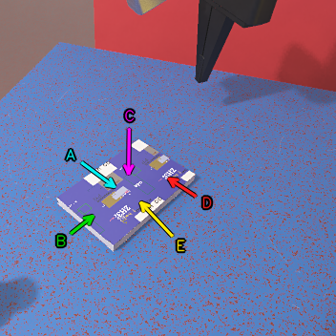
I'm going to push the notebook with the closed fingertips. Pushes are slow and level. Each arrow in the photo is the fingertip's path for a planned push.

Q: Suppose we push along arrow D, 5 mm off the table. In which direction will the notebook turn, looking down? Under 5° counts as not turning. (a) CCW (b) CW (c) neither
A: a

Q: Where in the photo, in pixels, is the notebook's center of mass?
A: (127, 188)

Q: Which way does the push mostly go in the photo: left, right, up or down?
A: left

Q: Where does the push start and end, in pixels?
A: From (195, 195) to (169, 178)
